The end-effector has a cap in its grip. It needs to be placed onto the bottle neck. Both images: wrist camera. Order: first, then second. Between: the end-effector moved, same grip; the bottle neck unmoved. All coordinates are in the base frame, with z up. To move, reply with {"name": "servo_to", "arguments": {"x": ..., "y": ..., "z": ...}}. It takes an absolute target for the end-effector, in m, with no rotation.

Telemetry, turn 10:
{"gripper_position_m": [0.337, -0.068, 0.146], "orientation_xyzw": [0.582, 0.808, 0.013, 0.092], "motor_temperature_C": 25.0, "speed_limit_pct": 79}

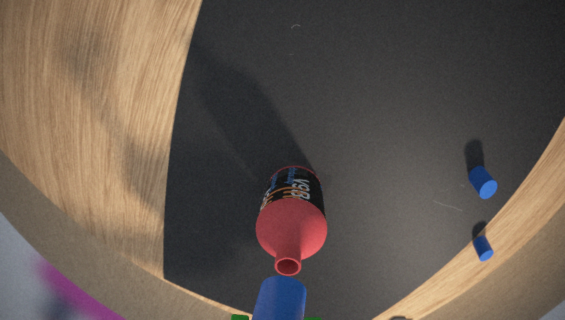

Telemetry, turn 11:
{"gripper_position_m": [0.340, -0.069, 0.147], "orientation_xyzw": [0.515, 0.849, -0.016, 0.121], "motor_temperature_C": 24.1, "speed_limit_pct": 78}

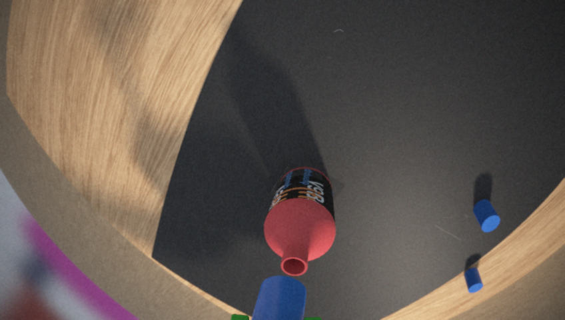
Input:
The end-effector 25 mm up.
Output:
{"name": "servo_to", "arguments": {"x": 0.340, "y": -0.069, "z": 0.172}}
